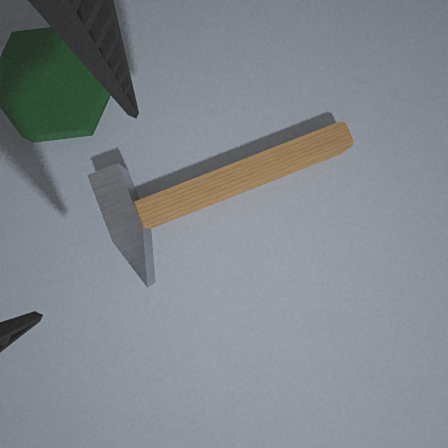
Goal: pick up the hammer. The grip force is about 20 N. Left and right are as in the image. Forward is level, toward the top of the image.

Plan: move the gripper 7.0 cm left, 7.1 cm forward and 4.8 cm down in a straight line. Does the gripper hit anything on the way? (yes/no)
no
